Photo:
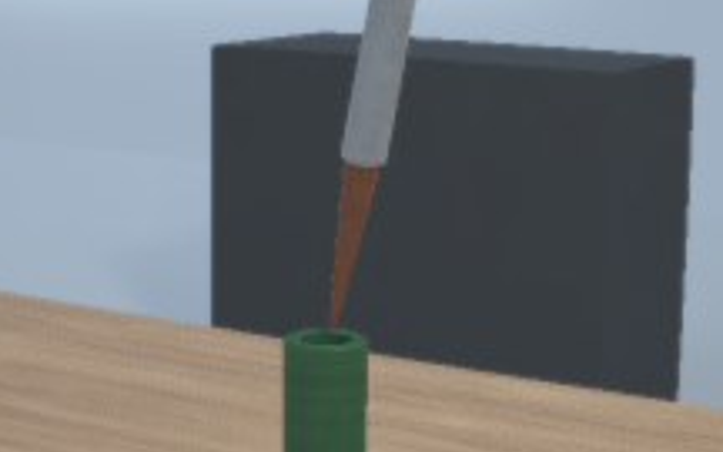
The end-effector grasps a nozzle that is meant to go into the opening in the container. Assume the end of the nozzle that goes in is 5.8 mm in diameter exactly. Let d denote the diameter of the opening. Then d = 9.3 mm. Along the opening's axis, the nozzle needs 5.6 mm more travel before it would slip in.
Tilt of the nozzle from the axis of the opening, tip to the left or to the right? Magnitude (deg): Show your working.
Tip at [332, 324]
50 mm back along its center line: [388, 21]
If it were straight, that would be at [337, 16]
The difference has a component of 51.9 px to the right
At about 6.3 px/mm, that's 51.9 / 6.3 = 8.2 mm
Its tail end leans asin(8.2 / 50) = 9° that way, so its tip points to the left
Answer: left, 9°

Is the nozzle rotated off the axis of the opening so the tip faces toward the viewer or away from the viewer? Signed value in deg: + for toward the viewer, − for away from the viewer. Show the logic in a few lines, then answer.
If it were straight, the nozzle would be seen about 76° from end-on
It's seen about 78° from end-on
Its tail end leans 78 - 76 = 2° away from the viewer, so its tip points toward the viewer
Answer: 2
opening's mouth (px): [325, 338]
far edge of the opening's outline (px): [326, 332]
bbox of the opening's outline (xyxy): [298, 332, 353, 345]
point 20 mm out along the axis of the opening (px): [327, 223]
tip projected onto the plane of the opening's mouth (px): [332, 358]
